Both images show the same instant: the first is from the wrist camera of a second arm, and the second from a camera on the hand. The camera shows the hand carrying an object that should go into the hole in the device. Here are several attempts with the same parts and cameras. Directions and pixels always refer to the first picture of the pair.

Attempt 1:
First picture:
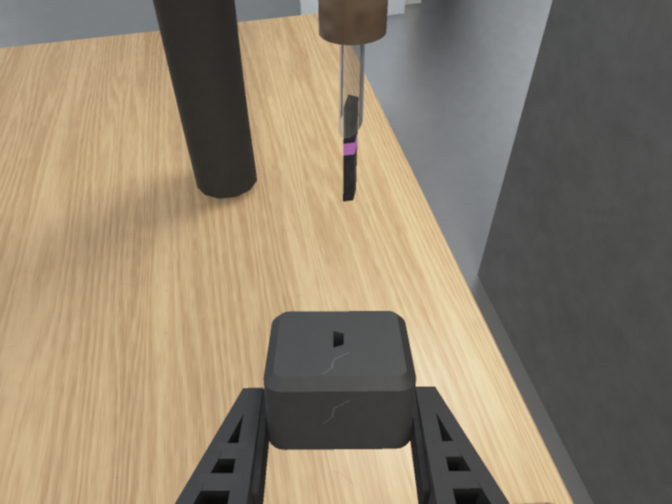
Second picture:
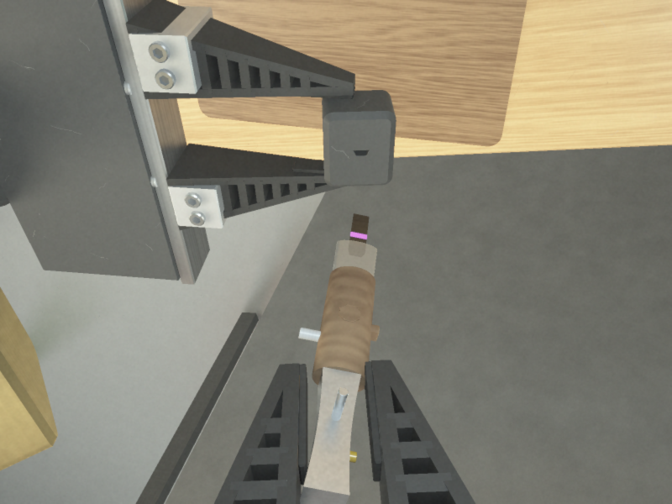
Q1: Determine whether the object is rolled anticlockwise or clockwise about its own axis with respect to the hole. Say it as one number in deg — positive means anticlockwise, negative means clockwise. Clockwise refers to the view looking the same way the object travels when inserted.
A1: -9.9

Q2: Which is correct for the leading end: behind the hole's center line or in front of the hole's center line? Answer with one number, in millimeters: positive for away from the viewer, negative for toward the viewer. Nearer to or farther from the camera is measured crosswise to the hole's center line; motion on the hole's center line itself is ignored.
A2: -2

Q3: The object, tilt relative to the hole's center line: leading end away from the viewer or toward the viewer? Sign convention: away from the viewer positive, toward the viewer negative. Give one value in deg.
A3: +8.7
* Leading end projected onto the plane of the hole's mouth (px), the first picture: [347, 346]
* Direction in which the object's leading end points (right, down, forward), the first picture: [0.00, 0.78, 0.62]

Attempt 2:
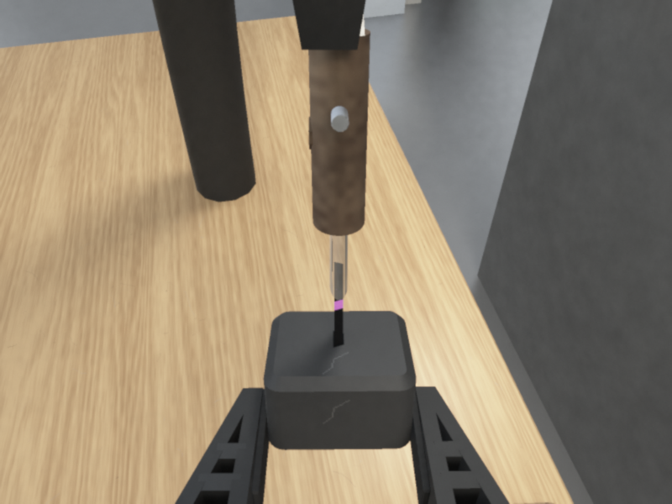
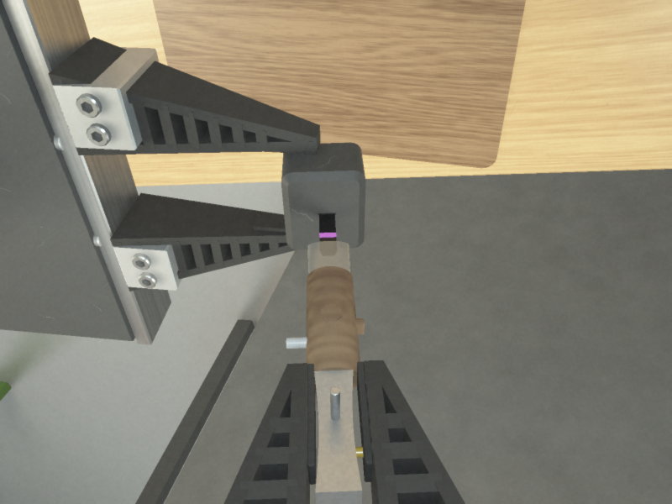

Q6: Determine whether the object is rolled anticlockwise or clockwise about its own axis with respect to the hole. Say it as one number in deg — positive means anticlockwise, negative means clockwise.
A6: 0.0

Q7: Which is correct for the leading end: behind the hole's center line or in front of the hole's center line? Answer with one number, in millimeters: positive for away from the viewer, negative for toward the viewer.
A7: 0

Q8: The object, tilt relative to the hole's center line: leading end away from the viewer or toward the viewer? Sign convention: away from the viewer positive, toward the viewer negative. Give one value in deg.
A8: 0.0
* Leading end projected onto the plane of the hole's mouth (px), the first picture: [338, 338]
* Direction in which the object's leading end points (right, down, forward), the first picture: [0.00, 0.87, 0.50]

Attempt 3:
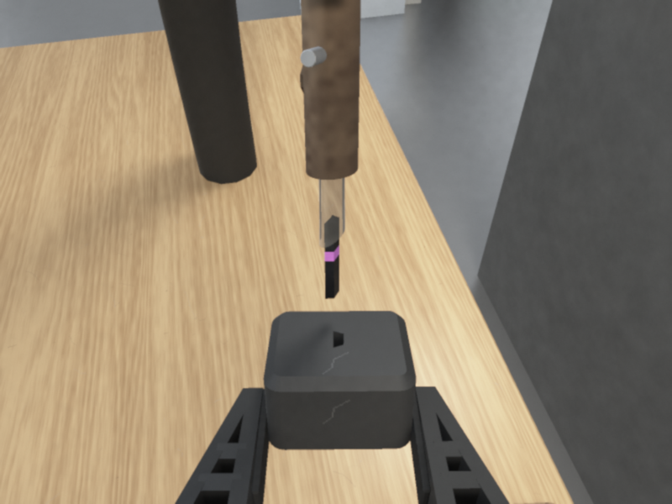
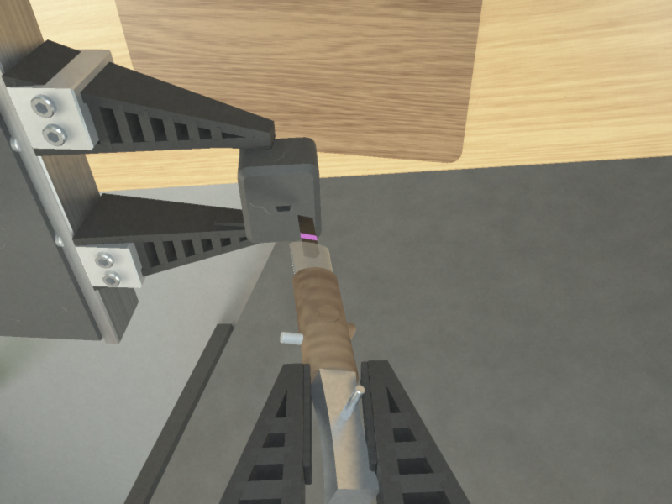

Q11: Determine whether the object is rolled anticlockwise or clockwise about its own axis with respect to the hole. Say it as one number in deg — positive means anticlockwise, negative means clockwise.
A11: -19.9

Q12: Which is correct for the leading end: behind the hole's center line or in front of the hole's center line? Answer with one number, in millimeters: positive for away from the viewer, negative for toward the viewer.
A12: +6

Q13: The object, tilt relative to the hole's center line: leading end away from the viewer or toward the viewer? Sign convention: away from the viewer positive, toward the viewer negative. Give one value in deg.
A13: -3.5
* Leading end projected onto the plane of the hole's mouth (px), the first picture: [333, 320]
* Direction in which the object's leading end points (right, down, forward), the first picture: [0.00, 0.90, 0.44]

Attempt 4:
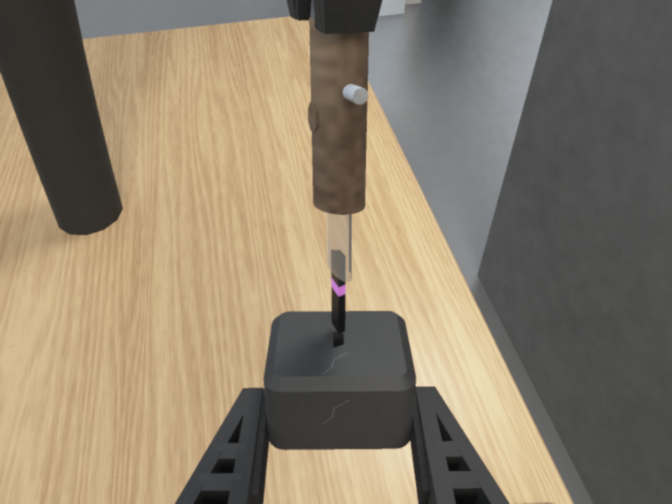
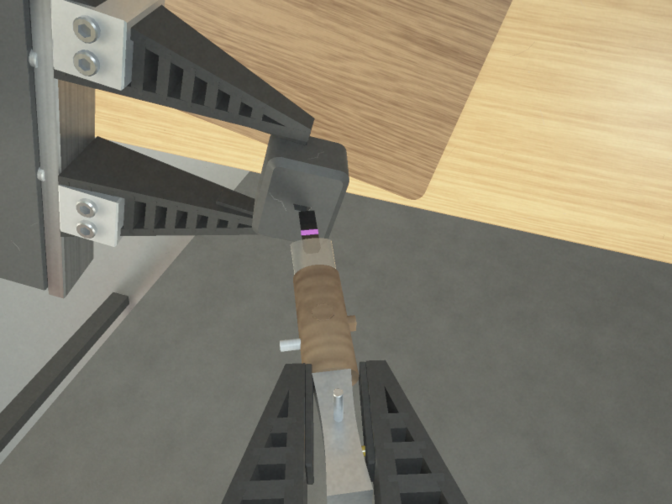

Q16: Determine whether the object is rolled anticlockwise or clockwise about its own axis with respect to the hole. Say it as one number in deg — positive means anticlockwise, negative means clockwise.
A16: +17.3

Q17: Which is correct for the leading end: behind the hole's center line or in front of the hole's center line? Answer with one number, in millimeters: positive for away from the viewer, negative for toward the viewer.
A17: +1

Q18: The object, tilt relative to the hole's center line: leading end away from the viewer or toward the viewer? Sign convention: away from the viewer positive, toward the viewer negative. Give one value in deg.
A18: -5.7
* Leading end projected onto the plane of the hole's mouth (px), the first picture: [338, 333]
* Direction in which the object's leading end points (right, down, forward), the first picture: [0.00, 0.91, 0.41]

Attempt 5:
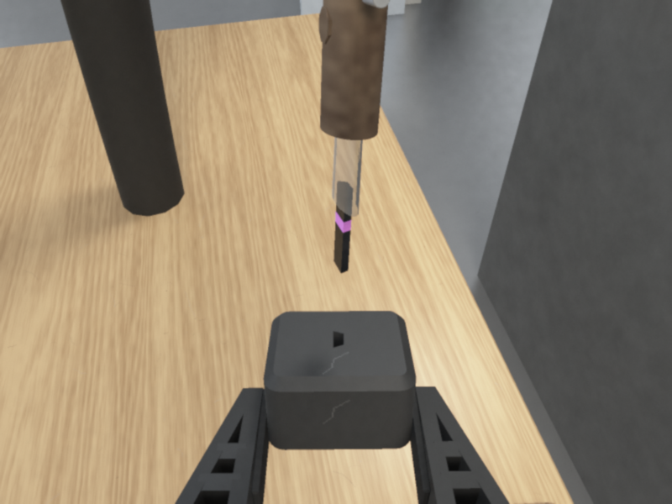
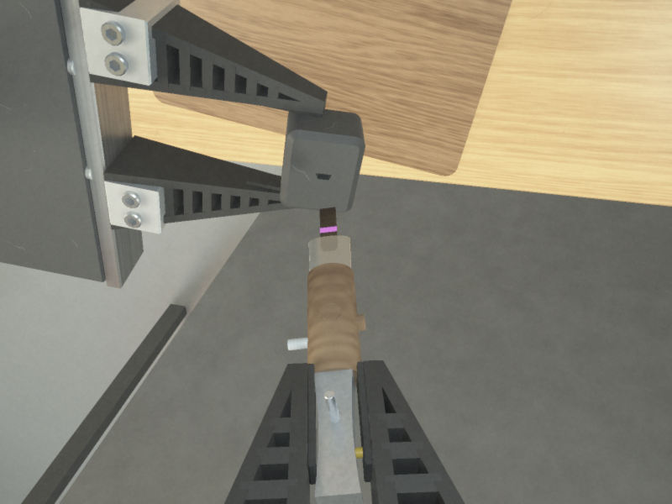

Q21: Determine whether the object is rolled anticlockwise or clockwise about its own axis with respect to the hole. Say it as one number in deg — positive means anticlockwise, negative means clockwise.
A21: +16.2

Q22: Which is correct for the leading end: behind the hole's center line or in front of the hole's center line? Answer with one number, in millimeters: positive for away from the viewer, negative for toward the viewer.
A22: +1

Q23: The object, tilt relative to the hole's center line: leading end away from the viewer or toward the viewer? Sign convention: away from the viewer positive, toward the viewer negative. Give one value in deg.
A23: -0.4
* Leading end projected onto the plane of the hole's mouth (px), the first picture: [341, 335]
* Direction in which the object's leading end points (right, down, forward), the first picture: [-0.04, 0.87, 0.49]

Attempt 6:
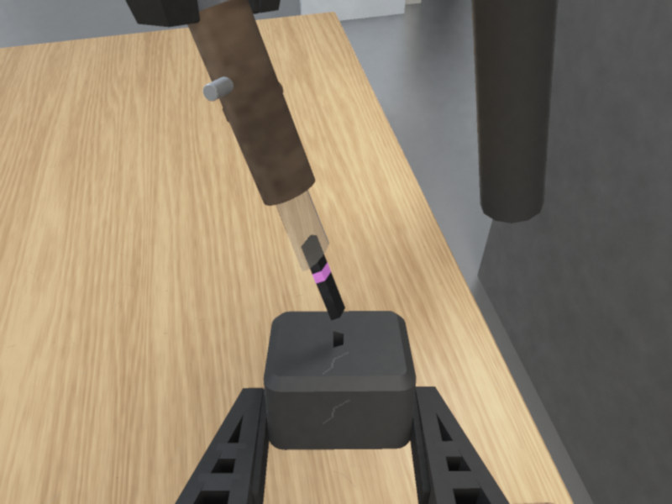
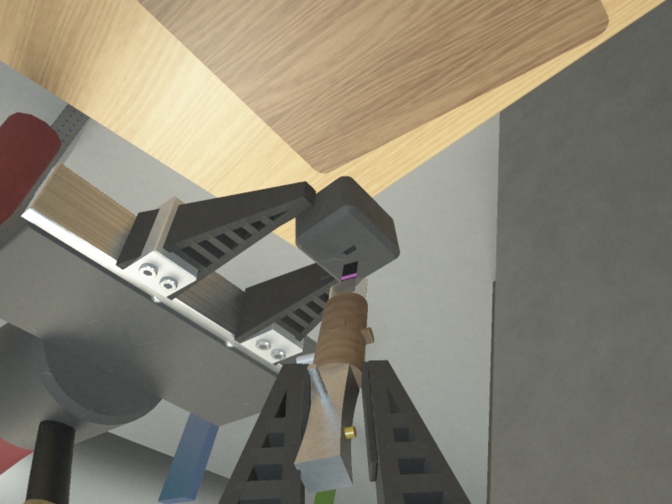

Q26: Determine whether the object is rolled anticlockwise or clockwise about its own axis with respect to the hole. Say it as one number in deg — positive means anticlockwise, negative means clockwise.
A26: -20.4

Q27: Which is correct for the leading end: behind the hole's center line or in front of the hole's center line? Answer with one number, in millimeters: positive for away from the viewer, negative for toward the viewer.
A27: 0

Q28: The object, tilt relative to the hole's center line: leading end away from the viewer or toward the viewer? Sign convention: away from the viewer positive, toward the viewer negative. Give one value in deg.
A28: -5.3
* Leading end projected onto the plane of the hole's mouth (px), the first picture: [339, 339]
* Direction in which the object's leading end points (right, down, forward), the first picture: [0.33, 0.86, 0.39]
